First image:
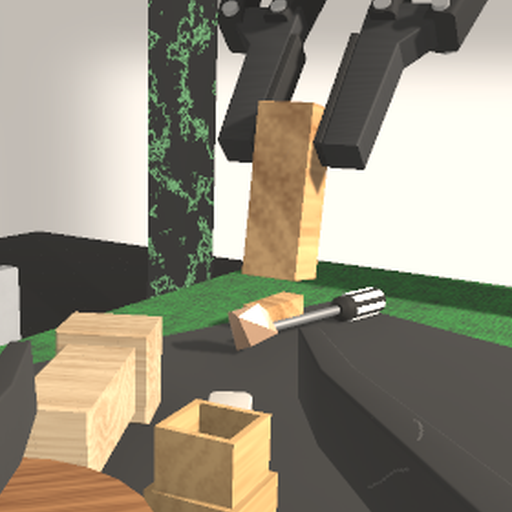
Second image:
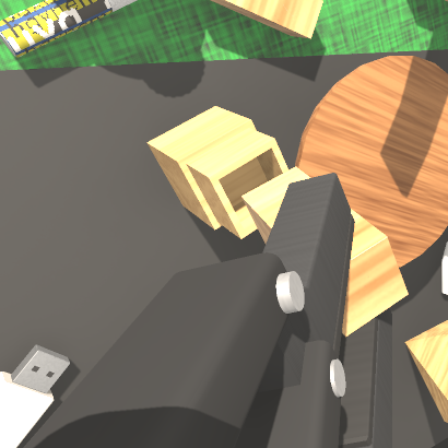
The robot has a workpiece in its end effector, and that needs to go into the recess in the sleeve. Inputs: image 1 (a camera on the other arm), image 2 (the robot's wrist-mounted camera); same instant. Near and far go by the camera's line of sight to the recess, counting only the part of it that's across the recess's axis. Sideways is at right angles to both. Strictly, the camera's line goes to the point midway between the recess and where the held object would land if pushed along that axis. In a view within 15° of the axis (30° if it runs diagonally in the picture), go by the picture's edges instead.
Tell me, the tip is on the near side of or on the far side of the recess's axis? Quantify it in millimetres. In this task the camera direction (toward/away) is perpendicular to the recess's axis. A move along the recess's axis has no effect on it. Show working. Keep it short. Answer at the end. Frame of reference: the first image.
The first image: tip at (279, 276), recess at (213, 420)
The second image: tip at (280, 205), recess at (257, 188)
Let g be the gap along the axis, d the offset away from the first image's camera, and s the offset to the right in the first image
s ≈ 16.1 mm
In the first image it looks 37.6 mm out along the axis: 0.93 g + 0.38 d - 0.01 s = 37.6
In the second image it looks 0.8 mm across the axis (down is positive): 0.99 d - 0.1 s = 0.8
Solving: g = 39.6 mm, d = 2.4 mm
=> 2.4 mm to the far side

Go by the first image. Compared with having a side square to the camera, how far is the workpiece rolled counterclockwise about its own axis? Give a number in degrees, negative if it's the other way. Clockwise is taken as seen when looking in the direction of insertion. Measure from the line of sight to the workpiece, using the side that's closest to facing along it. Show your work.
Across its tip, its midline runs from (253, 272) to (305, 279)
Square to the camera, that would run from (251, 273) to (307, 279)
So it's rolled about 22° clockwise
=> -22

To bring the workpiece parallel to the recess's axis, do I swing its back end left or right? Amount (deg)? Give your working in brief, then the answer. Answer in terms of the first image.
Tip at (279, 276)
30 mm back along its center line: (291, 160)
If it were straight, that would be at (283, 160)
The difference has a component of 7.7 px right
At about 3.94 px/mm, that's 7.7 / 3.94 = 2.0 mm
Its back end leans asin(2.0 / 30) = 4° that way, so its tip points left
=> 4° left

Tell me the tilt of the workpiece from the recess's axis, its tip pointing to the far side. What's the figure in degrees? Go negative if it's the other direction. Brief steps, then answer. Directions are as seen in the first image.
If it were straight, the workpiece would be seen about 78° from end-on
It's seen about 85° from end-on
Its back end leans 85 - 78 = 7° to the far side, so its tip points to the near side
=> -7

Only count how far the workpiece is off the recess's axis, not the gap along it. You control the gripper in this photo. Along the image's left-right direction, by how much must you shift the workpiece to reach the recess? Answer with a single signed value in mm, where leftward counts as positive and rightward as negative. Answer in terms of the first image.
+16.1 mm

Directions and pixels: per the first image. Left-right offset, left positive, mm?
-16.1 mm
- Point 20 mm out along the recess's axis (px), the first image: (215, 349)
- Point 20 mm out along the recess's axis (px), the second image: (289, 206)
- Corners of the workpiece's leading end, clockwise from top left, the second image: (241, 196), (295, 166), (316, 214), (265, 244)
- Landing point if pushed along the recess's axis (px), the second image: (214, 167)
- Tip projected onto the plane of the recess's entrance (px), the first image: (273, 418)
